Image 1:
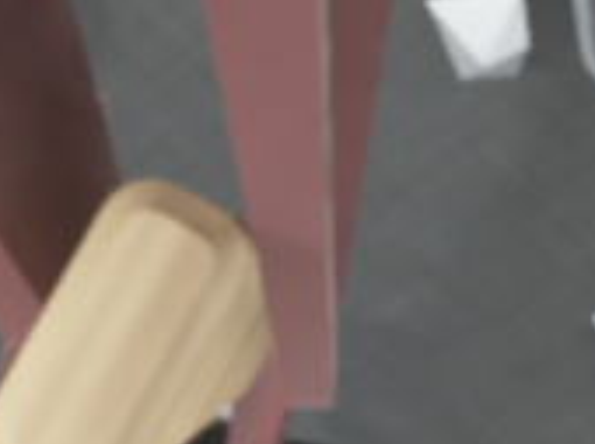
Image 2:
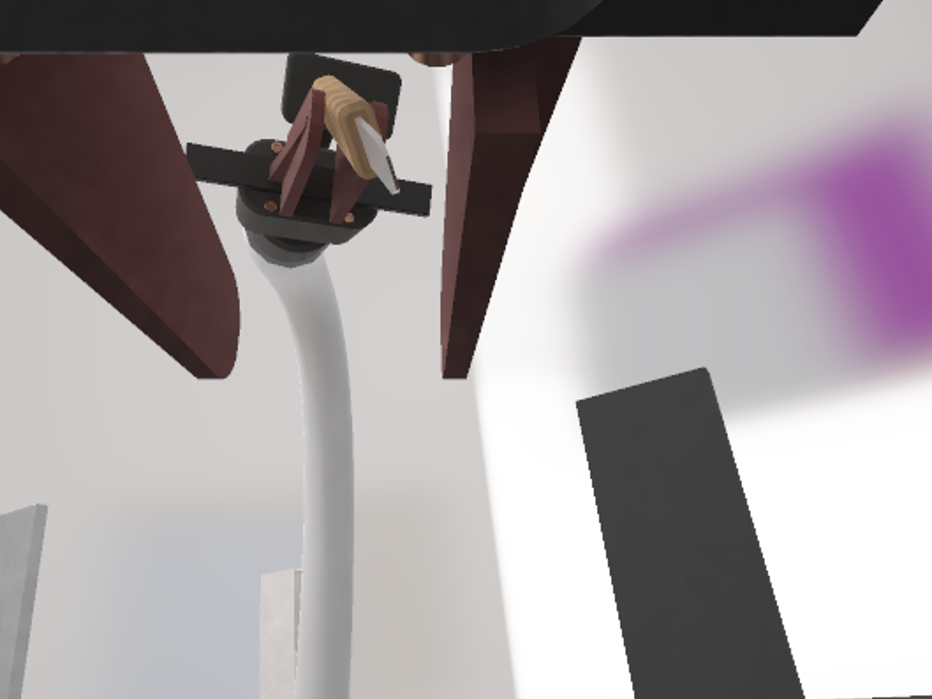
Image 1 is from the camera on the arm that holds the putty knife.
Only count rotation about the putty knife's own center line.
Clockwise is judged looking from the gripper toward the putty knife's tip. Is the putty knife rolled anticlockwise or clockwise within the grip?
Clockwise
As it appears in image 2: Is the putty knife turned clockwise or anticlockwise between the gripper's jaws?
Anticlockwise
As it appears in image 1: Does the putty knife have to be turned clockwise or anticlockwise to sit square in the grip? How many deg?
30 deg anticlockwise
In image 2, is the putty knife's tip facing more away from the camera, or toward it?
Toward
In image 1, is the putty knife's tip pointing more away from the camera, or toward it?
Away
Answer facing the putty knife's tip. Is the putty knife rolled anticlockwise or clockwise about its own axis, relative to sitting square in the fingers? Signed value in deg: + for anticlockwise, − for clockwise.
30
